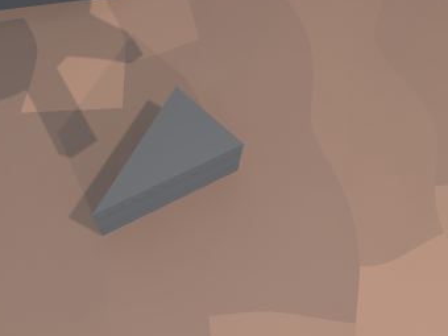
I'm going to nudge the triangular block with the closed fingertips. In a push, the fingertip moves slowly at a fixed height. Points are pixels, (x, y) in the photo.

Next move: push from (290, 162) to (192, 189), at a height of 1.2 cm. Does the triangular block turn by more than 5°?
No
